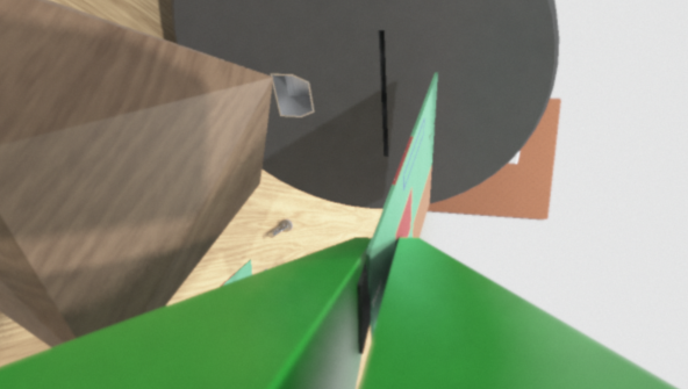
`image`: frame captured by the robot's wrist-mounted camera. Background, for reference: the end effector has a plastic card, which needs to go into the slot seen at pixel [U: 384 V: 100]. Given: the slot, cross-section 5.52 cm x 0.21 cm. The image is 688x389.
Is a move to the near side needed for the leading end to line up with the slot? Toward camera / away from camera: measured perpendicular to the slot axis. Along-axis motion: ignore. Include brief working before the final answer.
Leading end at (432, 144), slot at (384, 100)
Gap along the axis ≈ 18.6 mm
Pushed straight in, it lands at (435, 113)
Its miss has a component of 3.8 px to the far side
Scale that way ≈ 2.22 px/mm
Offset = 3.8 / 2.22 = 1.7 mm
So: Yes

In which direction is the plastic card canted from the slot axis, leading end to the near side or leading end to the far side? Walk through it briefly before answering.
Leading end at (432, 144)
50 mm back along its center line: (402, 235)
If it were straight, that would be at (419, 252)
The difference has a component of 11.4 px to the near side
At about 2.09 px/mm, that's 11.4 / 2.09 = 5.5 mm
Its back end leans asin(5.5 / 50) = 6° that way, so its leading end points to the far side
So: Far side

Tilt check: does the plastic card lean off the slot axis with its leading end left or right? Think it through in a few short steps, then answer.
Leading end at (432, 144)
50 mm back along its center line: (402, 235)
If it were straight, that would be at (419, 252)
The difference has a component of 20.2 px left
At about 3.3 px/mm, that's 20.2 / 3.3 = 6.1 mm
Its back end leans asin(6.1 / 50) = 7° that way, so its leading end points right
So: Right

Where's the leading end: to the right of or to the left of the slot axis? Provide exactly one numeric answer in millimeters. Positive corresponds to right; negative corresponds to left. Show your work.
Leading end at (432, 144), slot at (384, 100)
Gap along the axis ≈ 18.6 mm
Pushed straight in, it lands at (435, 113)
Its miss has a component of 52.8 px right
Scale that way ≈ 2.61 px/mm
Offset = 52.8 / 2.61 = 20.2 mm
So: 20.2
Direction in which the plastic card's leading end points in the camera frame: [0.25, -0.72, 0.65]
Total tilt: 9°
